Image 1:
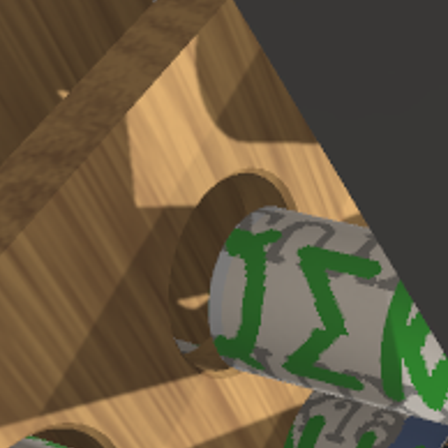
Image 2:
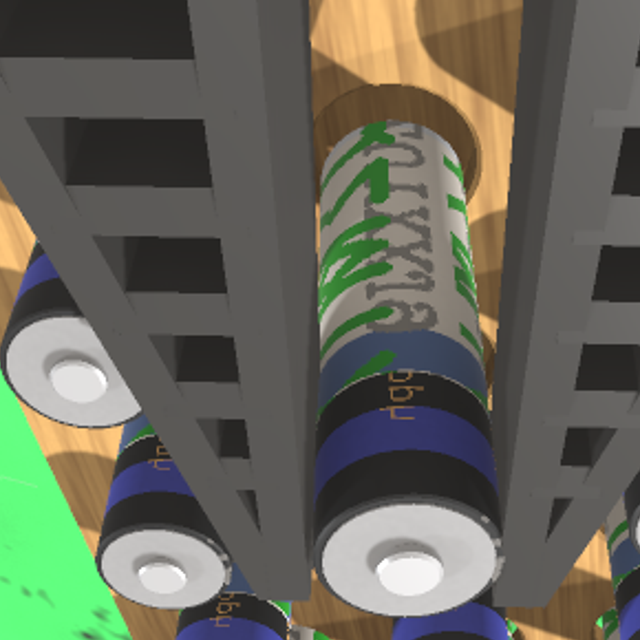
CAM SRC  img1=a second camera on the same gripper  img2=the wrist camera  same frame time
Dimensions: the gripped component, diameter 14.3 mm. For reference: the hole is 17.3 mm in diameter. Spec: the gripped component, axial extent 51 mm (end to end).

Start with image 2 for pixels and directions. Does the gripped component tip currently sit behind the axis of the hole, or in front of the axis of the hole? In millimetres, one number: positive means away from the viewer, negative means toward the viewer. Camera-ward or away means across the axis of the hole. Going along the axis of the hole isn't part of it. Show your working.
Image 2: tip at [391, 182], hole at [391, 165]
Image 1: tip at [256, 288], hole at [240, 275]
Let g be the gap along the axis, d the offset away from image 2's camera, and s the offset to the right in image 2
s ≈ 0.0 mm
In image 2 it looks 1.7 mm out along the axis: 0.54 g + 0.84 d = 1.7
In image 1 it looks 1.5 mm out along the axis: 0.83 g + 0.41 d + 0.38 s = 1.5
Solving: g = 1.2 mm, d = 1.3 mm
Answer: +1.3

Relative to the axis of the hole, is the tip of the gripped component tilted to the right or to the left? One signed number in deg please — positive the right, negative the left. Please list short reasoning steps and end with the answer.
Tip at [391, 182]
50 mm back along its center line: [409, 563]
If it were straight, that would be at [387, 563]
The difference has a component of 21.3 px to the right
At about 13.51 px/mm, that's 21.3 / 13.51 = 1.6 mm
Its back end leans asin(1.6 / 50) = 2° that way, so its tip points to the left
Answer: -2
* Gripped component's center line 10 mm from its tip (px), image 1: [360, 314]
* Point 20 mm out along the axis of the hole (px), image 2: [390, 288]
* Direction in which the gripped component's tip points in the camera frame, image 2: [-0.02, -0.74, 0.67]
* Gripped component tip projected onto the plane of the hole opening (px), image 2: [391, 175]
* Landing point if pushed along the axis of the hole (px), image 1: [244, 285]
